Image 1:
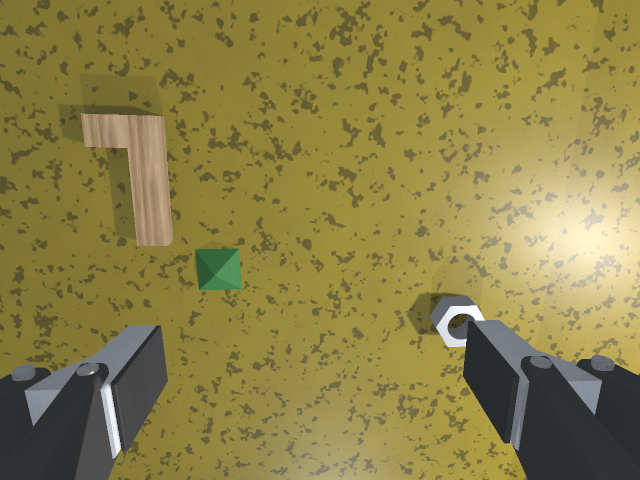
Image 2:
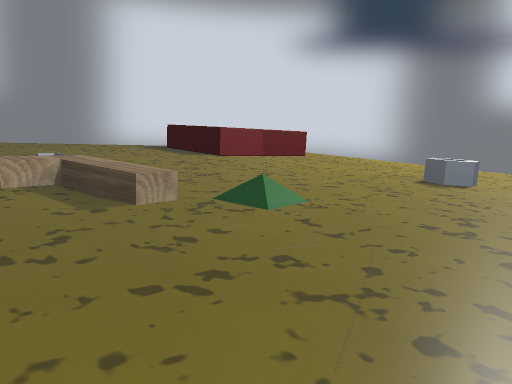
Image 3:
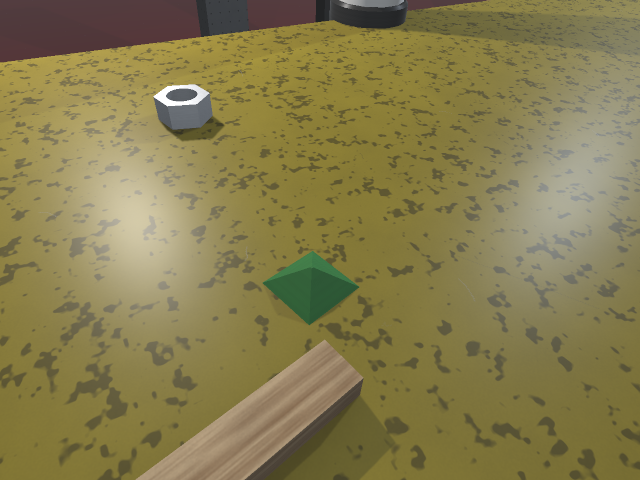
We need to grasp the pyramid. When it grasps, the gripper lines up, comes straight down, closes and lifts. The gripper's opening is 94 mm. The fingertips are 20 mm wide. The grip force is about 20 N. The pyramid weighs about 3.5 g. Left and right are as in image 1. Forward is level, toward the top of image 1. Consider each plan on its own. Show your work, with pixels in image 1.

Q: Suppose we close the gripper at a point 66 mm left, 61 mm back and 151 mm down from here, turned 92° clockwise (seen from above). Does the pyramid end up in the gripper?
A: Open fingertips: (224, 372) and (220, 252)
Their height above the table: 8 mm
Way in: clear.
The fingers overlap it by 3 mm from their tips.
They meet a corner or a slope.
That's too steep for friction to hold.
Answer: No

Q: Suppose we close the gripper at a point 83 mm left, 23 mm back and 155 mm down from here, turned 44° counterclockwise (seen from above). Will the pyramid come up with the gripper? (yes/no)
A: Open fingertips: (153, 306) and (241, 216)
Their height above the table: 4 mm
Way in: clear.
The fingers overlap it by 5 mm from their tips.
They meet a corner or a slope.
That's too steep for friction to hold.
Answer: no

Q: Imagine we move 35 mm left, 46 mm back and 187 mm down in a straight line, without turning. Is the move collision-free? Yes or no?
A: Path of the gripper's tip: (315, 351) to (269, 276)
Height above the table: 159 mm to -27 mm
After 161 mm, a finger hits the pyramid at (205, 271).
Answer: No
